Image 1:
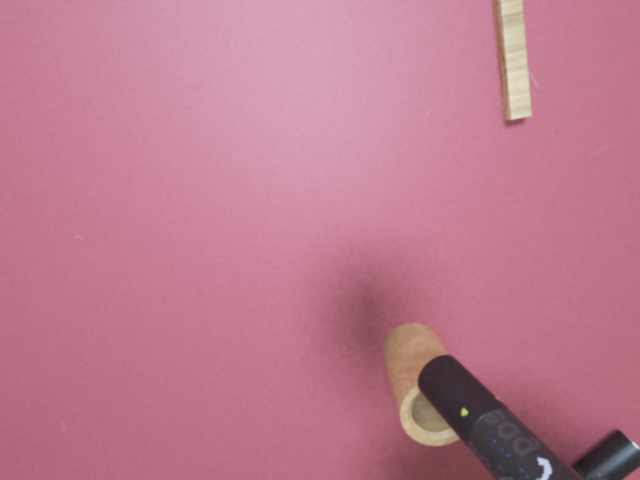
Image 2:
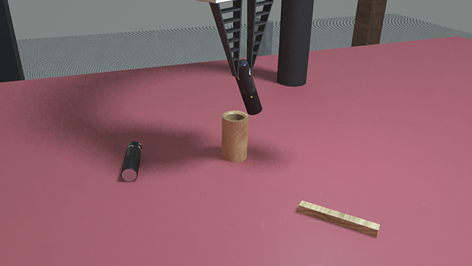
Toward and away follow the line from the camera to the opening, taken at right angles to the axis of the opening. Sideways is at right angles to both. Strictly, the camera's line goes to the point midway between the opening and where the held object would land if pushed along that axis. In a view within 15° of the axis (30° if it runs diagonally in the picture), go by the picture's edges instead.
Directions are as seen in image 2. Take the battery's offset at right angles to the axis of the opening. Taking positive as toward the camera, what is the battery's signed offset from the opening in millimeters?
+8.7 mm
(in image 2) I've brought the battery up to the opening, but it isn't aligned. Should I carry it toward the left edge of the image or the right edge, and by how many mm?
The left edge, 18.1 mm
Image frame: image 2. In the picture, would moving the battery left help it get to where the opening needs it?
Yes
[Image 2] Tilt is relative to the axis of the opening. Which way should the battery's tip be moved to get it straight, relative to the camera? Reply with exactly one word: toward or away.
toward
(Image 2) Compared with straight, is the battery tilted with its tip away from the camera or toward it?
It's tilted with its tip away from the camera.
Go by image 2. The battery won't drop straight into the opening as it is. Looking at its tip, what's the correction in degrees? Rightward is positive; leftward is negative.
-18°
